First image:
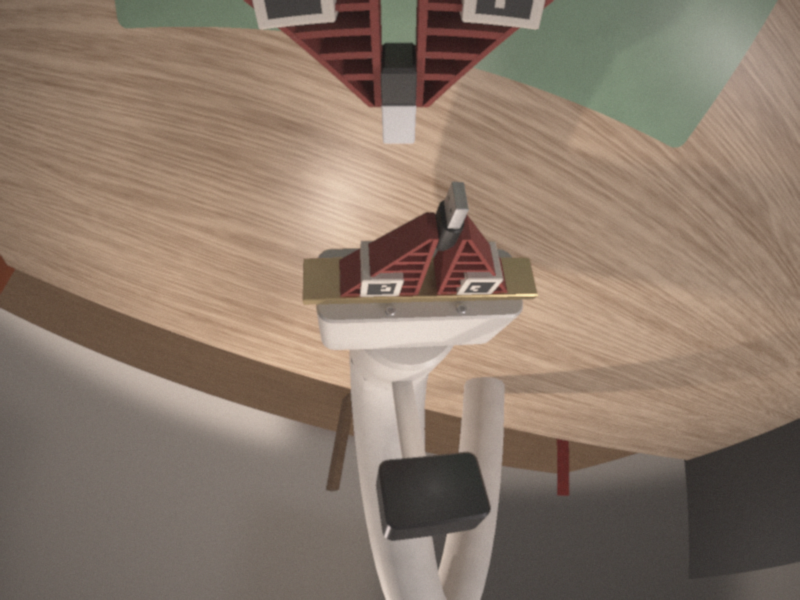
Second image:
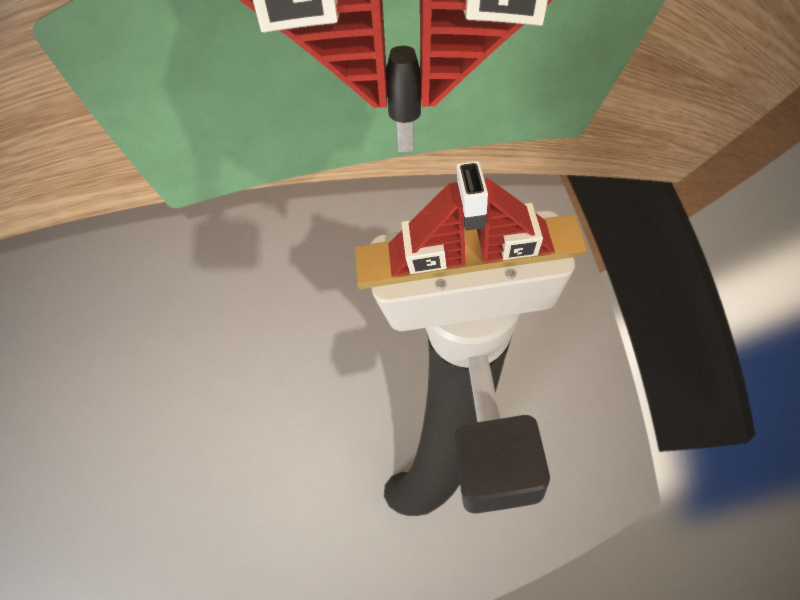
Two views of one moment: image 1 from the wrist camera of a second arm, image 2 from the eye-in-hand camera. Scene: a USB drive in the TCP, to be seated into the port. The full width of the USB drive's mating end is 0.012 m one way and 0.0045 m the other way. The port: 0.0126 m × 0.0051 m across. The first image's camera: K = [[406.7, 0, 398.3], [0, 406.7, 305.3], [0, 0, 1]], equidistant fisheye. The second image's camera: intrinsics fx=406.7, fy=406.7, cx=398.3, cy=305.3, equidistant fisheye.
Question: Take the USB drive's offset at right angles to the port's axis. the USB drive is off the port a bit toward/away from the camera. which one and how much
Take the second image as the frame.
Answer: toward, 3.8 mm

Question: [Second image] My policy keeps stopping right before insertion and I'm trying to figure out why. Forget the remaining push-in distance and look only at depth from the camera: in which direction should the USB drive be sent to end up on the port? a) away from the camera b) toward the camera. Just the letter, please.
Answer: a

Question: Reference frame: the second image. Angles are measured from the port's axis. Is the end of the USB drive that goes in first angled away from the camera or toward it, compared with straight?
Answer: toward

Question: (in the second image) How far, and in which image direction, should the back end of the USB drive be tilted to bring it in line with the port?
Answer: 7.3° to the left

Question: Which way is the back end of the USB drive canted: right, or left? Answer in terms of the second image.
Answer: It's canted right.

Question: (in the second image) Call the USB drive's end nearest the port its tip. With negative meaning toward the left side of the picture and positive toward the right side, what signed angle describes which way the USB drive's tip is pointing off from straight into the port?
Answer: -7.3°

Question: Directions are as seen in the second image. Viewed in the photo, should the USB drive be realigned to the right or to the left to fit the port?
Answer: Right

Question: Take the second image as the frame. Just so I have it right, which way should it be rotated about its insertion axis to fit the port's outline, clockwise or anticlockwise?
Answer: Anticlockwise

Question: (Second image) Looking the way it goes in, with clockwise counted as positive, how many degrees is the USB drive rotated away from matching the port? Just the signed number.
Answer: +3.5

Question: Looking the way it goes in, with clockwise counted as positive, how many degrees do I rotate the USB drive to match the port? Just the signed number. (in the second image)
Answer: -3.5
